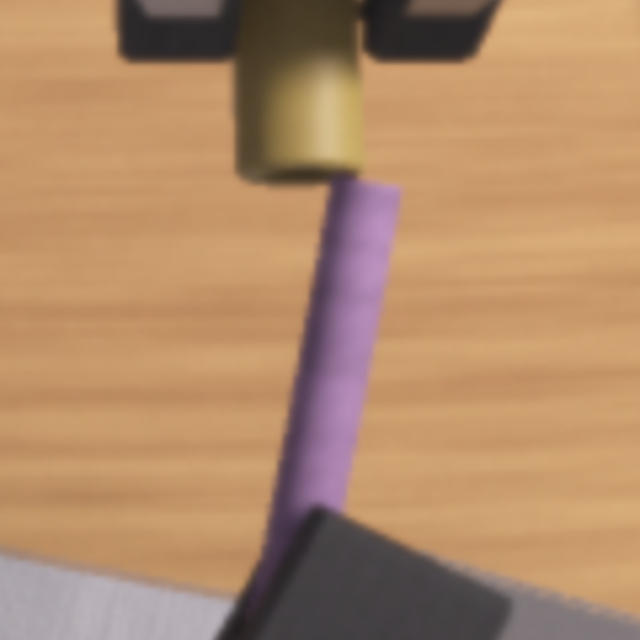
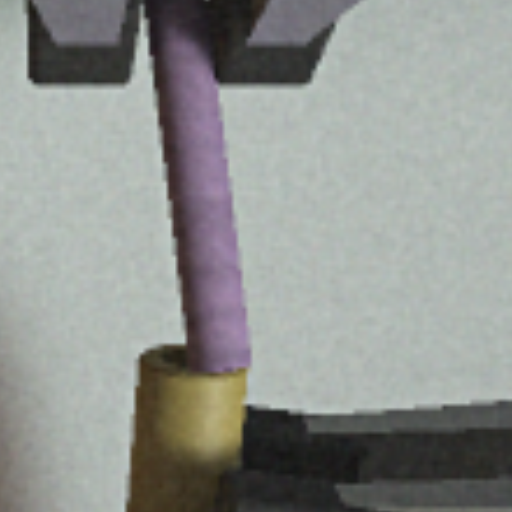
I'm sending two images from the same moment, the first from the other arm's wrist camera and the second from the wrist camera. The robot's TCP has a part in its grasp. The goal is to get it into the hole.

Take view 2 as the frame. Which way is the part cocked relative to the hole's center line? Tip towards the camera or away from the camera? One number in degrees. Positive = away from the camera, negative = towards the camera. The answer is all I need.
-9.0
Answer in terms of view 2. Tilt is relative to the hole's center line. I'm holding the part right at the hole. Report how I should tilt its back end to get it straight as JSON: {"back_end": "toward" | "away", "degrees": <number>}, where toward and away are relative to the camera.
{"back_end": "toward", "degrees": 9.0}
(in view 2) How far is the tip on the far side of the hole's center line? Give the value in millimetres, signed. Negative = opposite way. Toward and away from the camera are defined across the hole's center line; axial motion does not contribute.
-5
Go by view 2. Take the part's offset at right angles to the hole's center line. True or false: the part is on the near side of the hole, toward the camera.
True
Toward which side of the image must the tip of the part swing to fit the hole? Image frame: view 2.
Left
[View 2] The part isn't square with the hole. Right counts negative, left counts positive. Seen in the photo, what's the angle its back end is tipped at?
11.6°
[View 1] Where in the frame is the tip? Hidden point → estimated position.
(366, 182)
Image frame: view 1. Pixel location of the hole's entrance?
(299, 176)
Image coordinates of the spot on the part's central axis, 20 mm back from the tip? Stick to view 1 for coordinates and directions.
(320, 432)
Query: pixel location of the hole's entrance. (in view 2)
(193, 358)
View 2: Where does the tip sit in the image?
(220, 367)
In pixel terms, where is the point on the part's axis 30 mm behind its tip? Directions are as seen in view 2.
(179, 36)
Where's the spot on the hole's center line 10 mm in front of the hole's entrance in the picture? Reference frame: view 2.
(202, 254)
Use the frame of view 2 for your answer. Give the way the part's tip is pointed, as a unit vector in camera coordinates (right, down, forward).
[0.12, 0.98, -0.14]
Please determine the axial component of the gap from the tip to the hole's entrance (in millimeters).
1 mm
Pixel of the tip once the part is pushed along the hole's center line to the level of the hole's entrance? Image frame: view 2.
(220, 376)
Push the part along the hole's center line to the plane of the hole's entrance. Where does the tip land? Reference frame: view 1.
(366, 171)
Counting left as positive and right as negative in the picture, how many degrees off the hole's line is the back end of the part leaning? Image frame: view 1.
11.3°
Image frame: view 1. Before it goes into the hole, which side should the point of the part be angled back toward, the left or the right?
It should be angled back toward the left.
